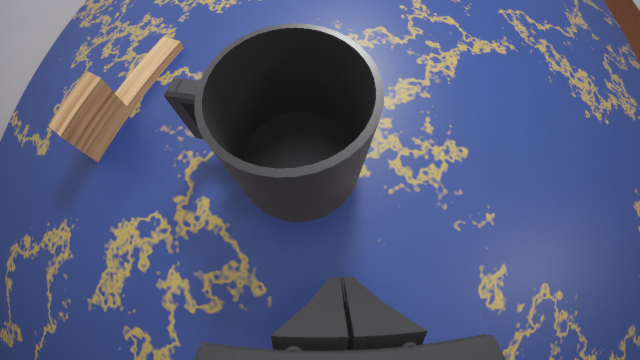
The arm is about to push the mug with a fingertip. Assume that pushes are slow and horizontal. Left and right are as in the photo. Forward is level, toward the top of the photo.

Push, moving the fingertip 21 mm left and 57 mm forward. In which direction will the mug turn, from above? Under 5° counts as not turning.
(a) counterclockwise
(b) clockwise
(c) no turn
c

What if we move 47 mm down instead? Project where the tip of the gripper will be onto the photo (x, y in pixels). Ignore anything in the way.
(335, 280)

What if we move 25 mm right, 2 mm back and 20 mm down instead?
(386, 282)

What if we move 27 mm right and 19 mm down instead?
(390, 279)
